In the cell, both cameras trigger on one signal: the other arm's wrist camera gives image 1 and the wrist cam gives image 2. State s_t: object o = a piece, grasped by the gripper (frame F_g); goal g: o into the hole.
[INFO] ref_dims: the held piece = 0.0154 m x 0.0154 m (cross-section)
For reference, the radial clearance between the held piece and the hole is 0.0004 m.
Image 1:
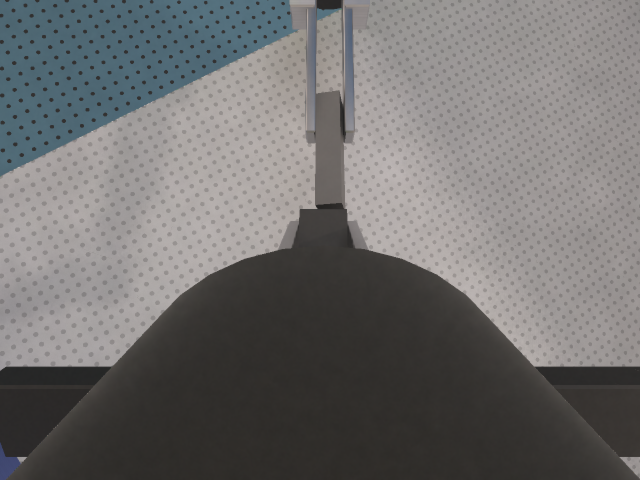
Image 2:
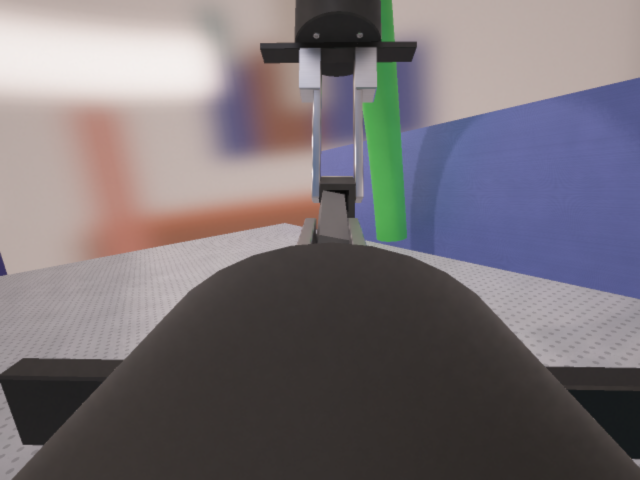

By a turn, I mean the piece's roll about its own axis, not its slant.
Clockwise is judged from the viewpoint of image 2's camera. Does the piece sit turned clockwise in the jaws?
Yes

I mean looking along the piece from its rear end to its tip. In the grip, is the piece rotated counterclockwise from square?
No

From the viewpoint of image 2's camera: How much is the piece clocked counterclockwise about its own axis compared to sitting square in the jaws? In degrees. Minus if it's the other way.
-11.3

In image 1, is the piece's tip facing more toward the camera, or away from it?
Toward

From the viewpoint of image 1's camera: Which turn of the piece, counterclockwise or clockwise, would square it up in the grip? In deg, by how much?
Clockwise, 11.3°
